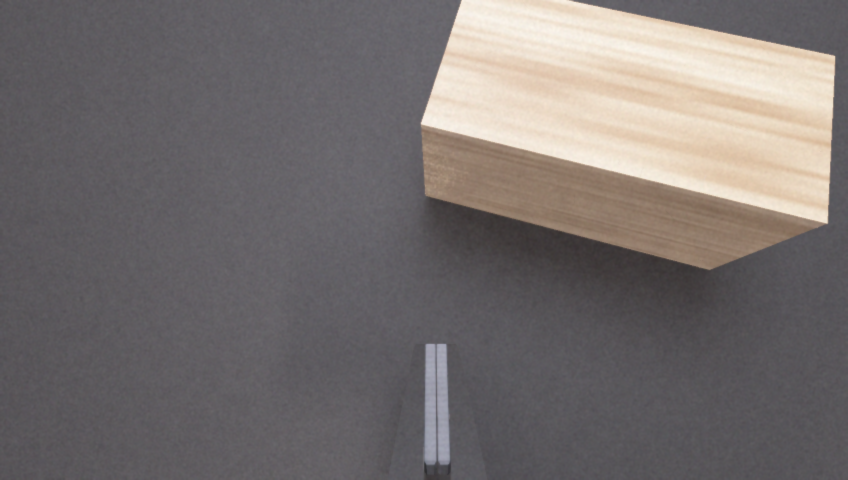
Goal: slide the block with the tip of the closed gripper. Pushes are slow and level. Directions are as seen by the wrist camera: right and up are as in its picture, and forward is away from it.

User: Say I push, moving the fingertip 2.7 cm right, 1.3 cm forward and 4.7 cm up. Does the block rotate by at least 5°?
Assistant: Yes.
